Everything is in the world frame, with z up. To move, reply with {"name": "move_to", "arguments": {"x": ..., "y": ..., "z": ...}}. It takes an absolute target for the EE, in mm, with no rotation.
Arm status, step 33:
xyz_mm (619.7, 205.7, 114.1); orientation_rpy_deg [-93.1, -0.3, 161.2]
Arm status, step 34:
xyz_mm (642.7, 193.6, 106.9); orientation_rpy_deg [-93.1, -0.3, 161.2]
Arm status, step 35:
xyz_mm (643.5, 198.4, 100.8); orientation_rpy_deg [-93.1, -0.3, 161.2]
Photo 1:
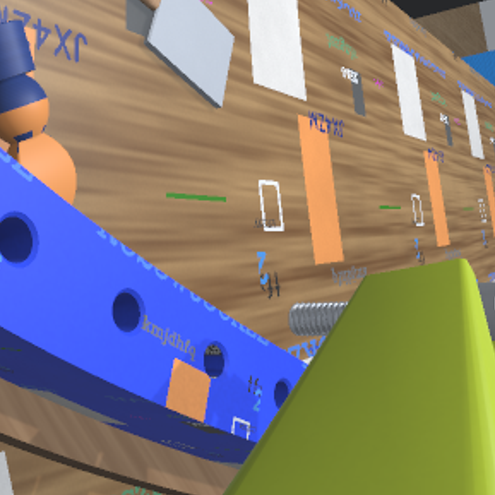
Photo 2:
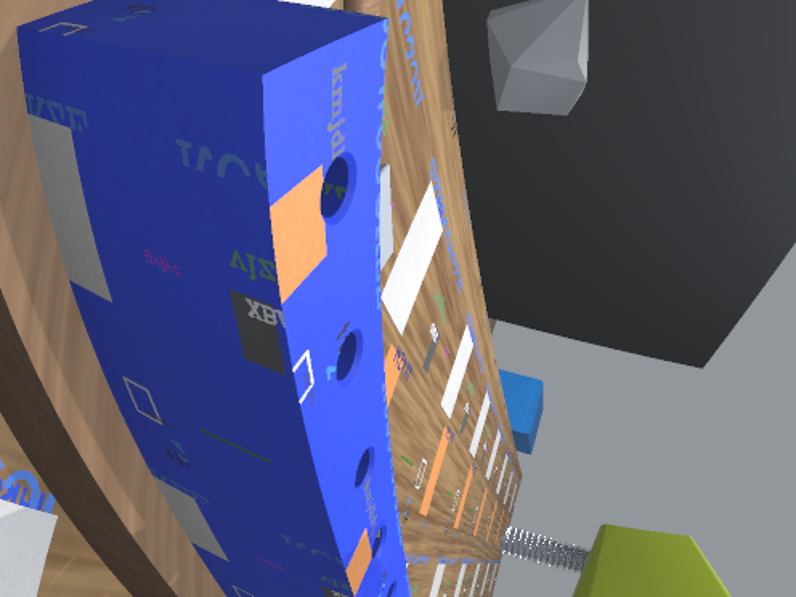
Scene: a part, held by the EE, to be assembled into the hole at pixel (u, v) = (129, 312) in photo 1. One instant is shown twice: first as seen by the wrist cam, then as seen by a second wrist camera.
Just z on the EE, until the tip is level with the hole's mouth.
{"name": "move_to", "arguments": {"x": 643.5, "y": 198.4, "z": 81.1}}

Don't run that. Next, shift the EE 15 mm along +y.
{"name": "move_to", "arguments": {"x": 643.5, "y": 213.4, "z": 100.8}}
